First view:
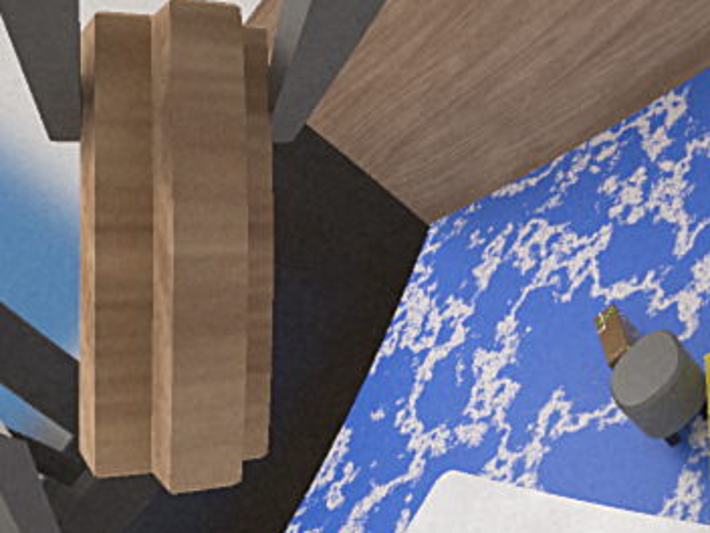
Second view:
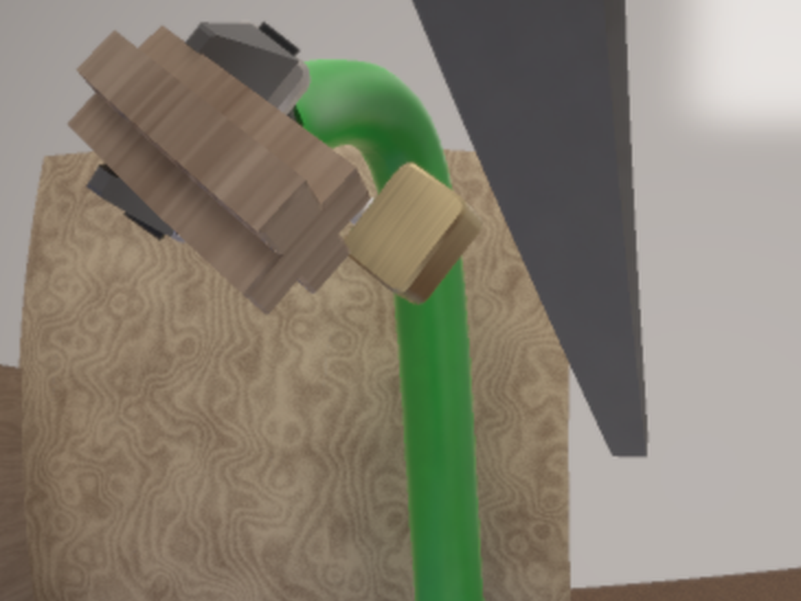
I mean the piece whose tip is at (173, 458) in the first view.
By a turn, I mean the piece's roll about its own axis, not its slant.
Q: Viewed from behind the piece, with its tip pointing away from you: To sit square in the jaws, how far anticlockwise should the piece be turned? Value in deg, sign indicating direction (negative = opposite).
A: -13
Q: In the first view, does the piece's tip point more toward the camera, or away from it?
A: away
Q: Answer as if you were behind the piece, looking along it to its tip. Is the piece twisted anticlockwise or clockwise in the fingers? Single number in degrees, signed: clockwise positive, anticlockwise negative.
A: -13
